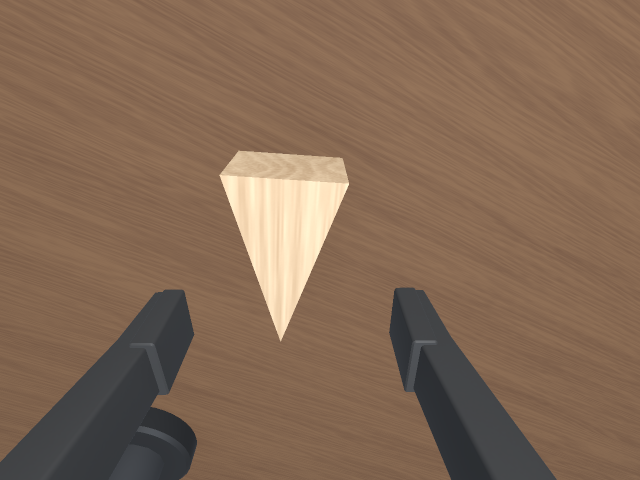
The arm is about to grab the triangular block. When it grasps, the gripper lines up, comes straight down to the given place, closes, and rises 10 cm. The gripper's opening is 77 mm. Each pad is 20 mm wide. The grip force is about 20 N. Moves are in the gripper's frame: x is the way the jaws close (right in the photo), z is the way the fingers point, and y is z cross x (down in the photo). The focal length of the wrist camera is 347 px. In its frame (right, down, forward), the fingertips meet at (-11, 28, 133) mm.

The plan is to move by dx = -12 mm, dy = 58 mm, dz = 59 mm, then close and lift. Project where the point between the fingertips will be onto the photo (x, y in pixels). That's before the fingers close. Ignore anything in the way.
(281, 324)

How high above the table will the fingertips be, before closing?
28 mm

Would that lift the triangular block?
Yes.

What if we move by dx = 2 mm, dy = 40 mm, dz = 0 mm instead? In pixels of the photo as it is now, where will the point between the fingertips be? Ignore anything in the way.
(299, 383)

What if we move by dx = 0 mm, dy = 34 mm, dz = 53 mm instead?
(299, 298)
